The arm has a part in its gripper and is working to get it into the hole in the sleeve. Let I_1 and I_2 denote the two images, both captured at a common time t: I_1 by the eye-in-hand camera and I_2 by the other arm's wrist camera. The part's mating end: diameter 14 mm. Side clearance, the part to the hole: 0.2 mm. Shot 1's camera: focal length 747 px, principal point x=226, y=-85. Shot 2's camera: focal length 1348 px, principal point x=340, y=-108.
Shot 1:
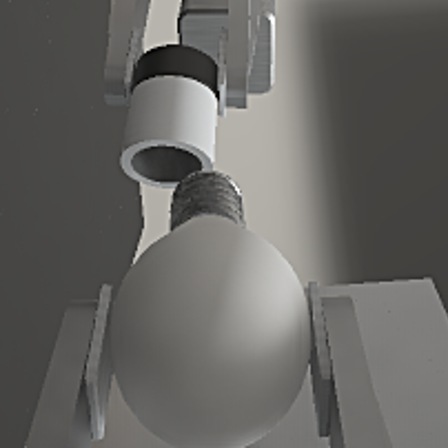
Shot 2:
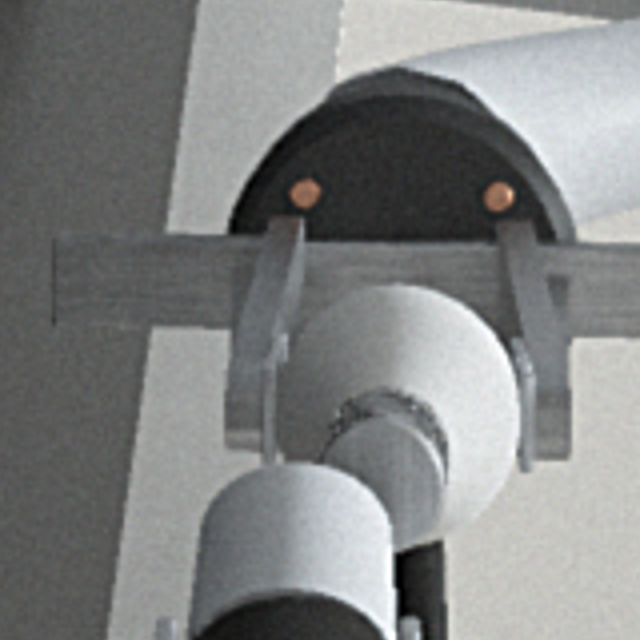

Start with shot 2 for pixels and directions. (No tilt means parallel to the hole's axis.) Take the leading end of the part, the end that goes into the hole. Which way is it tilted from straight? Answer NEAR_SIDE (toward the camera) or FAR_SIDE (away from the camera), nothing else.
NEAR_SIDE
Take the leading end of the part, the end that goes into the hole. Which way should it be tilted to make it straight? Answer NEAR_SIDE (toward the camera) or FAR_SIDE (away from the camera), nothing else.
FAR_SIDE
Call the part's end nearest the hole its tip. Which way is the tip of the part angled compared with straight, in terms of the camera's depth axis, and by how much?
Toward the camera, 26°
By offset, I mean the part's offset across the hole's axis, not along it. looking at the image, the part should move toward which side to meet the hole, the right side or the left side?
the left side
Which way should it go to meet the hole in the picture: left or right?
Left
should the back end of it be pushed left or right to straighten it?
left
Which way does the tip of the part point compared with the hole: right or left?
Left
